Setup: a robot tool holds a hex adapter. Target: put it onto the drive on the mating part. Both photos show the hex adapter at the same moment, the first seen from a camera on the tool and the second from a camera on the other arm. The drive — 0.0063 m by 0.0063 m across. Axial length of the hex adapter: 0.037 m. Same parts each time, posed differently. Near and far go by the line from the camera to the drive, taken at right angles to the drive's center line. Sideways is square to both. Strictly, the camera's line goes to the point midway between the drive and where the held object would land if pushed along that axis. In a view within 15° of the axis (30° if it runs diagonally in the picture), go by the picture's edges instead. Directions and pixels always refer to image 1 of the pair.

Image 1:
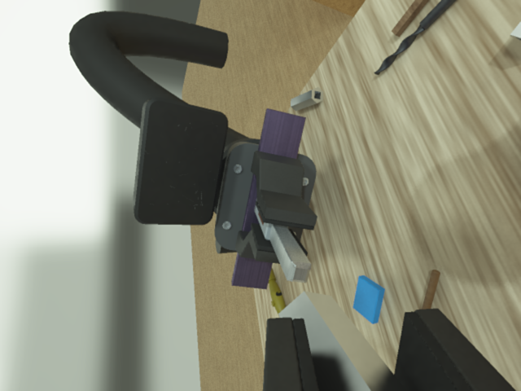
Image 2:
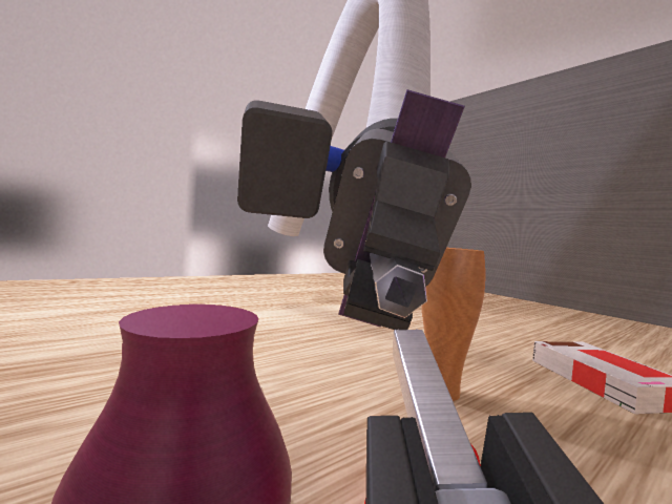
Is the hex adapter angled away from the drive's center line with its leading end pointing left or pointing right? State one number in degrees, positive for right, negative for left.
-5
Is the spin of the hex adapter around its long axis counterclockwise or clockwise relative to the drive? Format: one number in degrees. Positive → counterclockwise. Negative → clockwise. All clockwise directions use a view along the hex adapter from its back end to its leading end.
21
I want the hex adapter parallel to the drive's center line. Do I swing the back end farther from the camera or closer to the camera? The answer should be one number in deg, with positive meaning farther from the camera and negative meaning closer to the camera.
-8
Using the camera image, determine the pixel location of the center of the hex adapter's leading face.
(306, 316)
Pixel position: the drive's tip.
(300, 274)

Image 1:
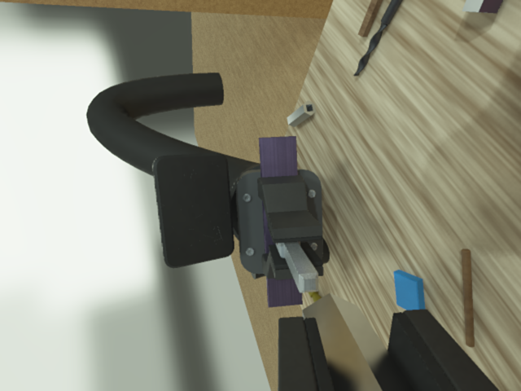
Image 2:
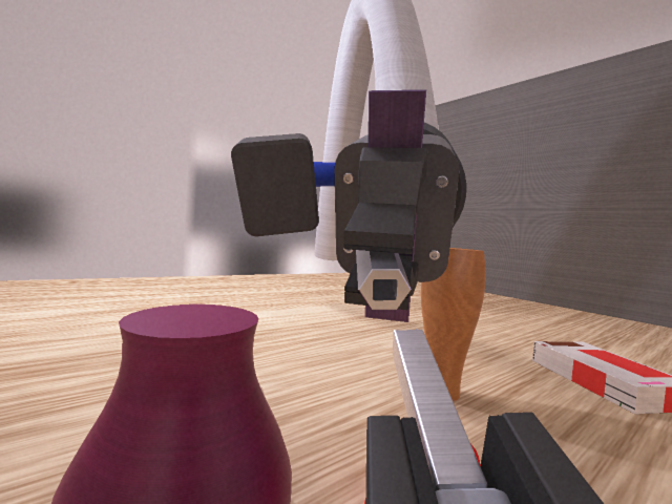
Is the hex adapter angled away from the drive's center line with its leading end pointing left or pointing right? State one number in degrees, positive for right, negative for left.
3
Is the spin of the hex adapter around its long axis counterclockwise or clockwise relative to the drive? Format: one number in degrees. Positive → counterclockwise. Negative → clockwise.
0
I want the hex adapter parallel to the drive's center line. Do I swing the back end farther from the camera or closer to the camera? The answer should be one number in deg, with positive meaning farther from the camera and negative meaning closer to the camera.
-1
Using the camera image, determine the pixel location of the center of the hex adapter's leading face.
(329, 321)
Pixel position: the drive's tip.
(309, 284)

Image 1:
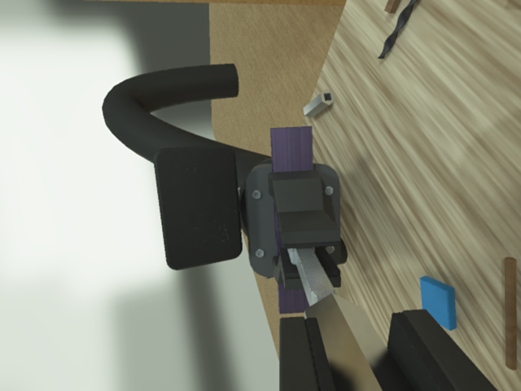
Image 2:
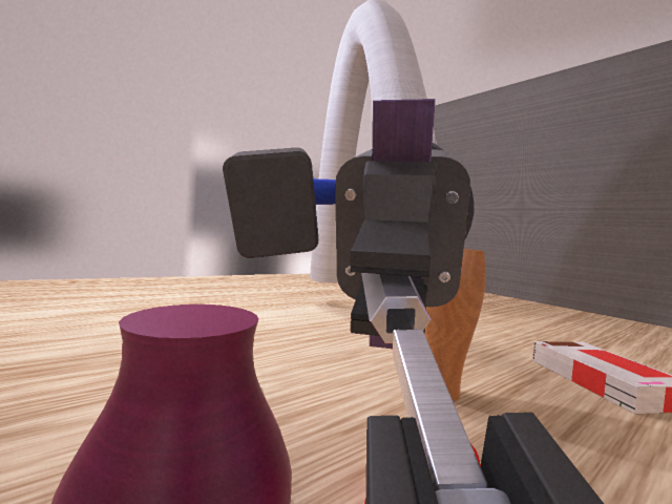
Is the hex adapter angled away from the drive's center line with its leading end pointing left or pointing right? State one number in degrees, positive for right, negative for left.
0
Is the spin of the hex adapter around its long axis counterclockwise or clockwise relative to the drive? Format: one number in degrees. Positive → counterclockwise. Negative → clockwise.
0
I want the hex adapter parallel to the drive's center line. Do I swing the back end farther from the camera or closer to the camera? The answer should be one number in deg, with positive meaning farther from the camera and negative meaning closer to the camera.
0
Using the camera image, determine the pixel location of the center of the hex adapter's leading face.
(332, 322)
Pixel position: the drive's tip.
(324, 304)

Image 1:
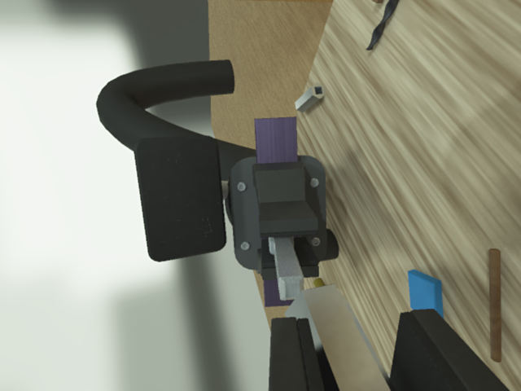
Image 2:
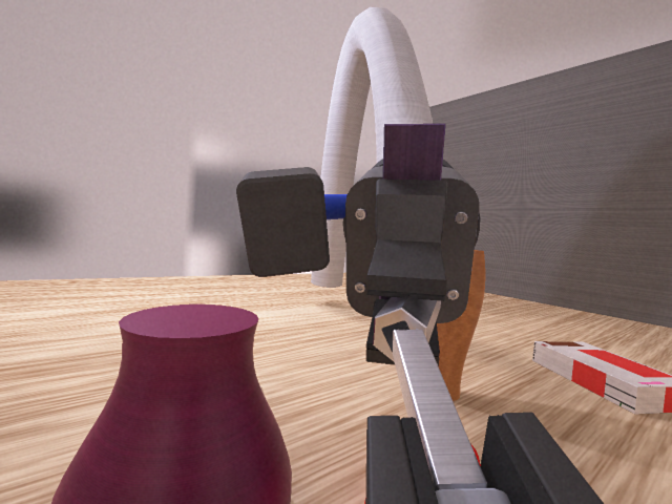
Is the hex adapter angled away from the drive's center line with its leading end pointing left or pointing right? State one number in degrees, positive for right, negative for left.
-4
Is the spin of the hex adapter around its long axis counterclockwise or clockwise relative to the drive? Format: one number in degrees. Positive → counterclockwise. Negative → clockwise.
-28
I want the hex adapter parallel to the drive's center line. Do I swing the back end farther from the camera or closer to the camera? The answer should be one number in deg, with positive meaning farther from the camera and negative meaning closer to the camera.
-24
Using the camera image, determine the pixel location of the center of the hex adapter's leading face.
(315, 305)
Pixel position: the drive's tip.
(292, 290)

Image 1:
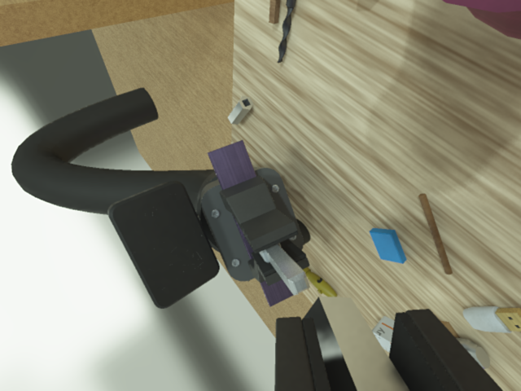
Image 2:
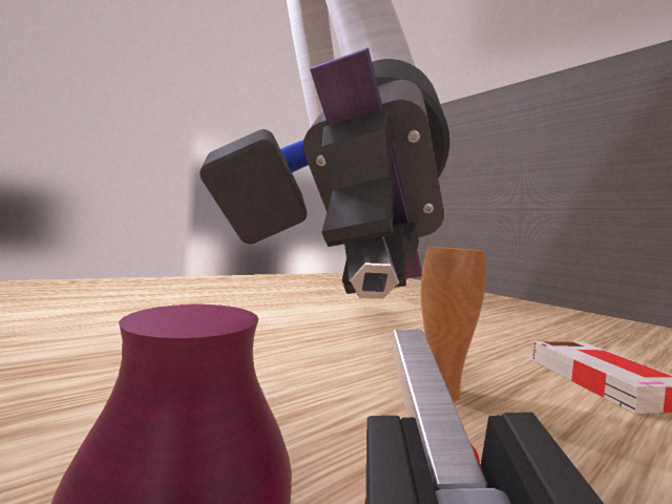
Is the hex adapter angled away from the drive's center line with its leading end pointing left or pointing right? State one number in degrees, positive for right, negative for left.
11
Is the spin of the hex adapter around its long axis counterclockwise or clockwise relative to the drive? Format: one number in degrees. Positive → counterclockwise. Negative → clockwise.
6
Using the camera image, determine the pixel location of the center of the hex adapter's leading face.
(332, 322)
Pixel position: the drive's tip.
(300, 285)
